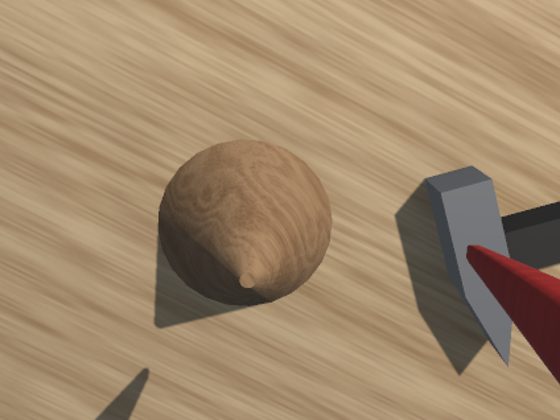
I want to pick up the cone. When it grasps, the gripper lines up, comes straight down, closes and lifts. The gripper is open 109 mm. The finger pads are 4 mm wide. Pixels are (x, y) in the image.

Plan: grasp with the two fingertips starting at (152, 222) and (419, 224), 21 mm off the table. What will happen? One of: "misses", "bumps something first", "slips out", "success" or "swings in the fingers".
slips out
